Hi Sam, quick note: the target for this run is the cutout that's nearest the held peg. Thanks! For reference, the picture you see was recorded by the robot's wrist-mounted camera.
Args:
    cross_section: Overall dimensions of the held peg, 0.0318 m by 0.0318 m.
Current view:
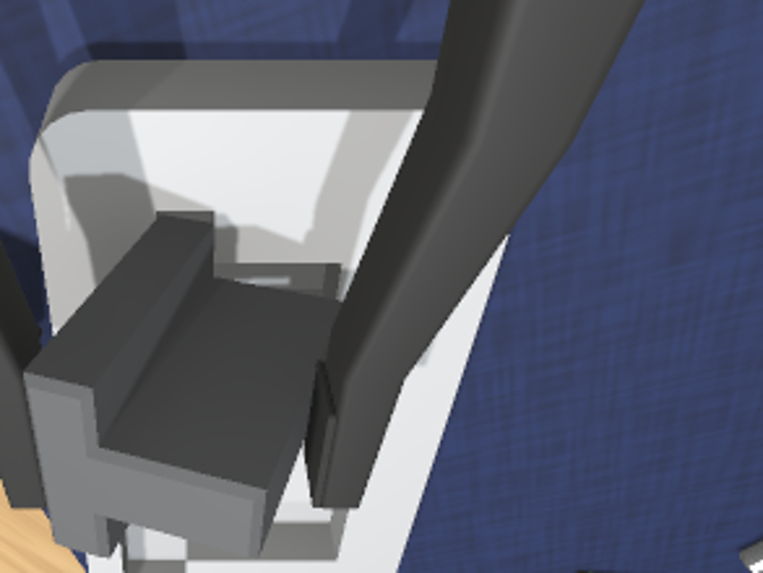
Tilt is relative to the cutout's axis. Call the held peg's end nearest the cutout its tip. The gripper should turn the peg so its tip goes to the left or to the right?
So the tip goes to the left.
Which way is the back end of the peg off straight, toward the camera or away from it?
Toward the camera, by 4°.
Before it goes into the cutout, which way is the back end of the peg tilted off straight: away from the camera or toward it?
The back end is tilted 4° toward the camera.
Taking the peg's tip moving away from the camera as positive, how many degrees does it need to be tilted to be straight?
-4°
